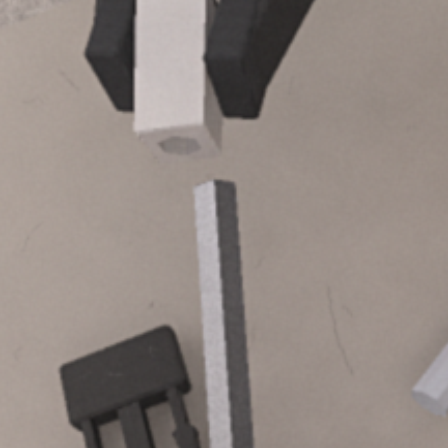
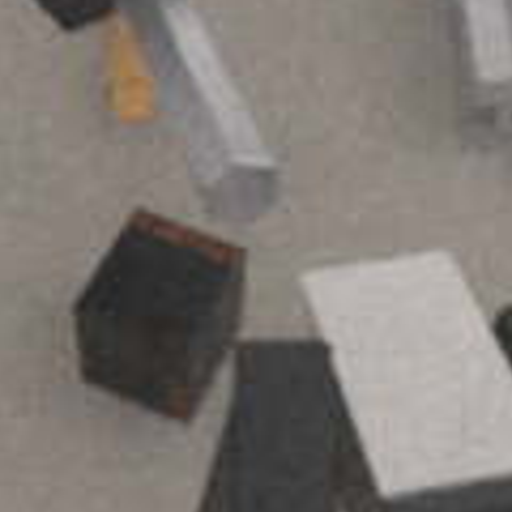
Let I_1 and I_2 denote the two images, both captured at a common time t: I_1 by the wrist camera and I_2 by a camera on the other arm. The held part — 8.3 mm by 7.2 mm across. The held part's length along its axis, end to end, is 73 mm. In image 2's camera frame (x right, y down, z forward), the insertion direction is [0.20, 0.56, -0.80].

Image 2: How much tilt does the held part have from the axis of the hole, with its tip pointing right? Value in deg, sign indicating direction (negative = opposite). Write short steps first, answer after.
Tip at (244, 193)
30 mm back along its center line: (170, 44)
If it were straight, that would be at (193, 46)
The difference has a component of 20.7 px left
At about 9.07 px/mm, that's 20.7 / 9.07 = 2.3 mm
Its rear end leans asin(2.3 / 30) = 4° that way, so its tip points right
Final answer: 4

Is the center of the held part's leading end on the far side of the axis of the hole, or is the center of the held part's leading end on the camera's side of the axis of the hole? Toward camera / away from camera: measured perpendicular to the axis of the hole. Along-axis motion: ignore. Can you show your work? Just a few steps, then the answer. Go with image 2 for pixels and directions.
Image 2: tip at (244, 193), hole at (372, 322)
Image 1: tip at (215, 188), hole at (179, 145)
Let g be the gap along the axis, d the offset away from image 2's camera, and s the offset to the right in image 2
s ≈ -6.7 mm
In image 2 it looks 15.5 mm out along the axis: 0.67 g - 0.74 d - 0.03 s = 15.5
In image 1 it looks 6.8 mm out along the axis: 0.91 g + 0.42 d + 0.02 s = 6.8
Solving: g = 12.1 mm, d = -9.7 mm
Final answer: Camera's side
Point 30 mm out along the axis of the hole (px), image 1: (177, 301)
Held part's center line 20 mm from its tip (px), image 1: (223, 299)
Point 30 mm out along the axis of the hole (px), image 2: (299, 149)
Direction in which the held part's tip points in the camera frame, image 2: [0.29, 0.56, -0.77]
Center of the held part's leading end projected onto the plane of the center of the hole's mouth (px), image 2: (270, 270)
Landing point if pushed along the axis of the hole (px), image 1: (216, 121)

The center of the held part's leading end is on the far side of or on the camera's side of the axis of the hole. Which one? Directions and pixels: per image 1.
Camera's side

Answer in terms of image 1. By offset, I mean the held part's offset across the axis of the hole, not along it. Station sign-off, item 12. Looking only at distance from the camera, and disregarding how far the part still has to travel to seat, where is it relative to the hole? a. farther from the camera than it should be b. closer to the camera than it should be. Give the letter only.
b

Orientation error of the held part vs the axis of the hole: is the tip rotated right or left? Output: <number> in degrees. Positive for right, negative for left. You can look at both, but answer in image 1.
-4
